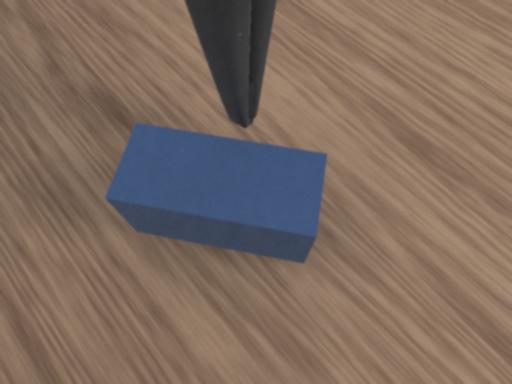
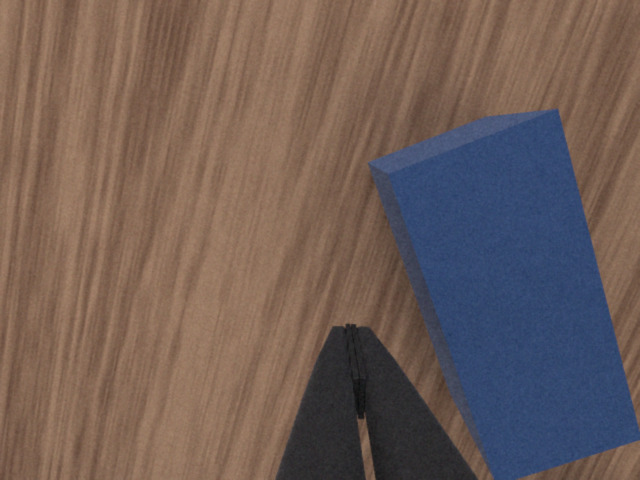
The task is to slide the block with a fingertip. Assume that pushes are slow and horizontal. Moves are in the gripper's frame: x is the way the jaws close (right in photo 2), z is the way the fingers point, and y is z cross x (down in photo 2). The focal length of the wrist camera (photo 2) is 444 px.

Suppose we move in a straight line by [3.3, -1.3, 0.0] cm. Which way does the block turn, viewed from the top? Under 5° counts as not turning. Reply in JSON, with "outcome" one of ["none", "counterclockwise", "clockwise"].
{"outcome": "none"}

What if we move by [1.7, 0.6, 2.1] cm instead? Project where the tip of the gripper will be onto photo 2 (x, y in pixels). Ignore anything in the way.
[396, 330]

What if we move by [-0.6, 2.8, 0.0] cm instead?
[326, 425]

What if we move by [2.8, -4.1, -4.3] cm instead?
[544, 235]

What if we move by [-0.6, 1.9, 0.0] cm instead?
[328, 398]
